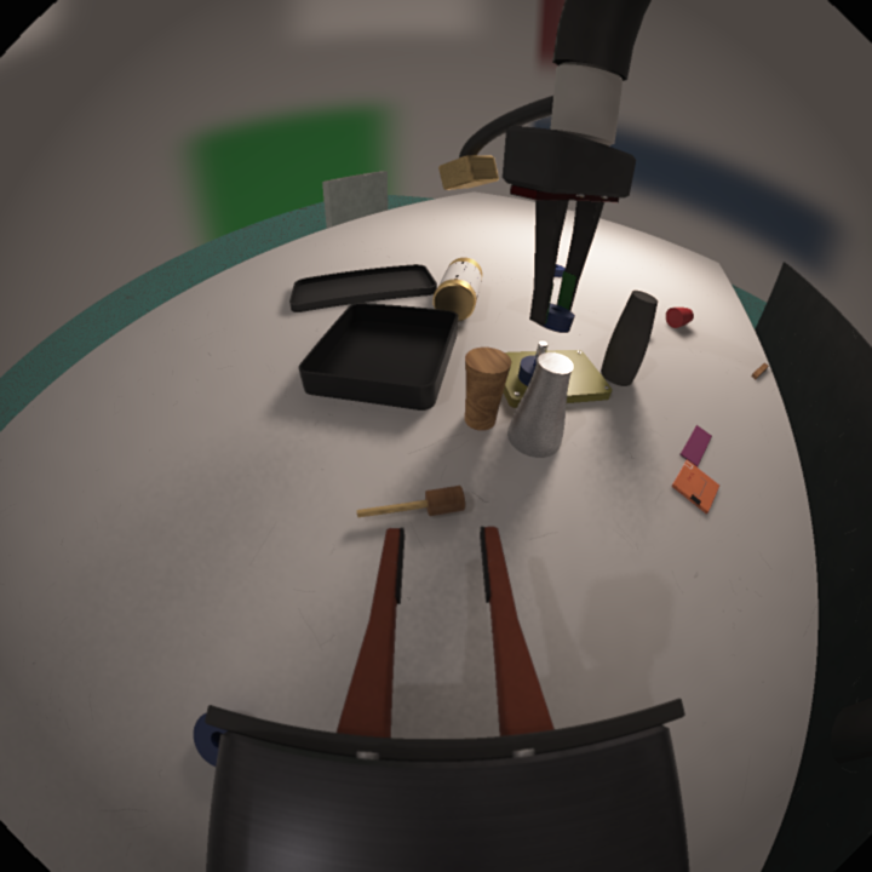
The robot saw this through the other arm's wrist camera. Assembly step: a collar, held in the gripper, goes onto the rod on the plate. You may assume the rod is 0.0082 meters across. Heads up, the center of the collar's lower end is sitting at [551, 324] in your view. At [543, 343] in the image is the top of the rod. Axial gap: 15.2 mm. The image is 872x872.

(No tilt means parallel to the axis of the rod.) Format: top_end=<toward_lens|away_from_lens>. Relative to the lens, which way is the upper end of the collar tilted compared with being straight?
top_end=away_from_lens

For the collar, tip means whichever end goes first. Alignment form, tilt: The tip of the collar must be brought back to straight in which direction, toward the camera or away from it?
The tip must be brought back 9° away from the camera.

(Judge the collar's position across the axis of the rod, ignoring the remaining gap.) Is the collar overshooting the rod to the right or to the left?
right

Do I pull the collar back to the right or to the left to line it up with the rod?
left

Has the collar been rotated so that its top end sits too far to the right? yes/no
yes

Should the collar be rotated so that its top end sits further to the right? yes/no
no
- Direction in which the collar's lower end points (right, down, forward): [-0.17, 0.76, 0.63]
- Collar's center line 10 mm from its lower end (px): [555, 313]
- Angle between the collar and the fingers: 11°
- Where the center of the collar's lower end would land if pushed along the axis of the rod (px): [547, 341]

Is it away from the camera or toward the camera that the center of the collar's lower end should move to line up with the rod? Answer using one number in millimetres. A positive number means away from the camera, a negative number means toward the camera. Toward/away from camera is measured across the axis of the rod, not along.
-5

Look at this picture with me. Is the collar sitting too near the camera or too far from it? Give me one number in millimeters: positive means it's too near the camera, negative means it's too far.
-5 mm
